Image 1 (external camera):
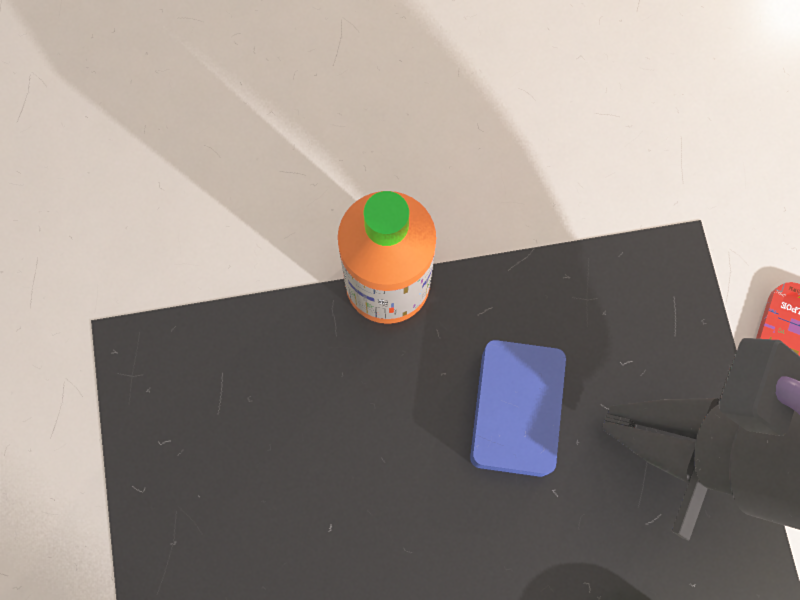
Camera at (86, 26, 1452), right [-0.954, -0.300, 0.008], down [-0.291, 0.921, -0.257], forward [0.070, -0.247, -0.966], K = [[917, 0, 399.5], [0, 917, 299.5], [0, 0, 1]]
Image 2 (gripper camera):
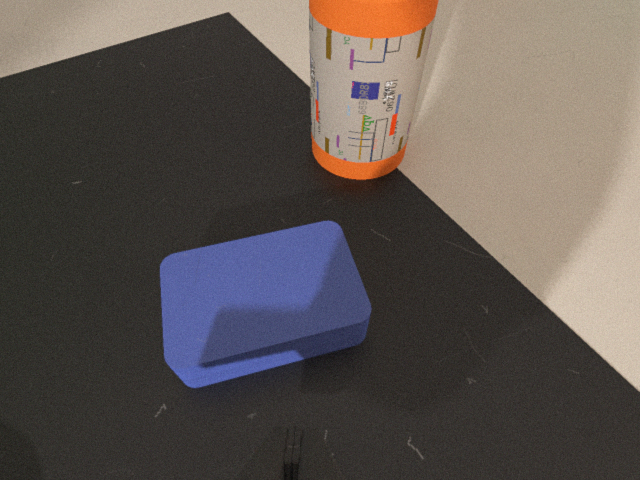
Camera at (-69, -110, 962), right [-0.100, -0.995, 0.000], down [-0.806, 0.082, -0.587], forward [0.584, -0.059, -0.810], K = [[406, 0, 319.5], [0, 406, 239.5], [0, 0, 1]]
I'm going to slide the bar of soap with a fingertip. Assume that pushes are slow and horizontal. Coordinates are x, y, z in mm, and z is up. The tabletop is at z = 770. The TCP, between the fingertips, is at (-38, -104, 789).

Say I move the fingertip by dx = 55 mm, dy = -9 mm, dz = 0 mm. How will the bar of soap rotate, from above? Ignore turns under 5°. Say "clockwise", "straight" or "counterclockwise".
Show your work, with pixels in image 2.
The push goes from (295, 438) to (307, 308).
In image 2, it goes mostly up.
The center of mass is at (265, 299). Projected to the push's height, it's at (263, 293).
The push's line passes right of the center of mass.
Pushing up, right of the center of mass, turns it counterclockwise.
Answer: counterclockwise

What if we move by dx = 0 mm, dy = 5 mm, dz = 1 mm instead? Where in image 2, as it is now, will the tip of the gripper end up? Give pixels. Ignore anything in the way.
(282, 439)

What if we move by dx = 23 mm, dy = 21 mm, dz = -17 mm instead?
(247, 394)
